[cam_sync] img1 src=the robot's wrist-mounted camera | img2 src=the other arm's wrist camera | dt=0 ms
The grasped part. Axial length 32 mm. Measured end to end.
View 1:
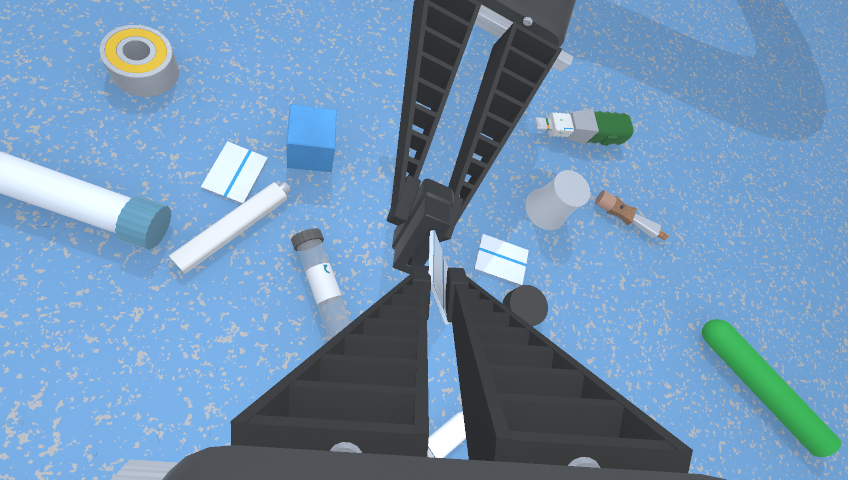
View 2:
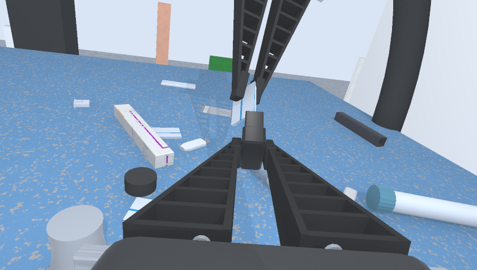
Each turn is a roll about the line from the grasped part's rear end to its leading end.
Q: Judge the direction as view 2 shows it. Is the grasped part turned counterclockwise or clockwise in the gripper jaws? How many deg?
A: clockwise, 20 deg
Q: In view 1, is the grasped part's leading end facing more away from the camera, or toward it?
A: away
